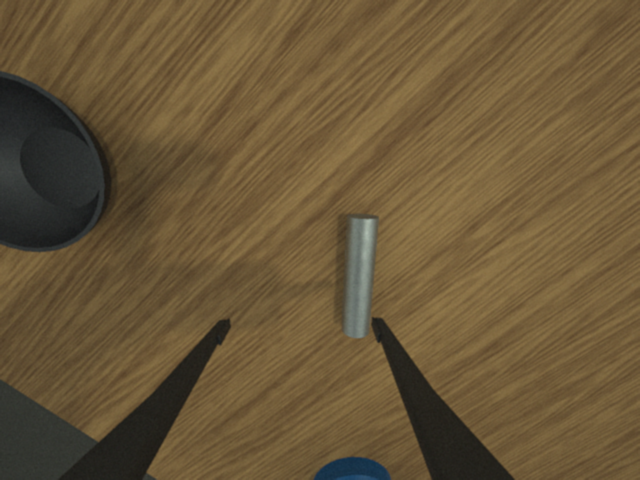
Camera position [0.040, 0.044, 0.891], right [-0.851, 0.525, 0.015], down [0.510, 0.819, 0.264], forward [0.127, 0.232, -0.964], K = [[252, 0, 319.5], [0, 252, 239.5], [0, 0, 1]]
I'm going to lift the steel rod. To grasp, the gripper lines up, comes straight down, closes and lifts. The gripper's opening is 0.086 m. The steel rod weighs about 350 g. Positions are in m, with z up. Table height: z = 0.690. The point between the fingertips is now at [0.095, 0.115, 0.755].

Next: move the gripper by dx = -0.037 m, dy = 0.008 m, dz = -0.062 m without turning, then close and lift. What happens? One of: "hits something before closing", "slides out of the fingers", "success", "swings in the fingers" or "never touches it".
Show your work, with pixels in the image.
Open fingertips: [296, 266] and [398, 264]
Their height above the table: 0.003 m
Way in: clear.
The fingers overlap it by 0.021 m from their tips.
Width at the pads: 0.024 m
Once gripped, the pads press on it head-on.
Weight: about 350 g
Center of mass: [358, 276], 0.006 m horizontally from the middle of where it's gripped
The pads can hold that.
Answer: success
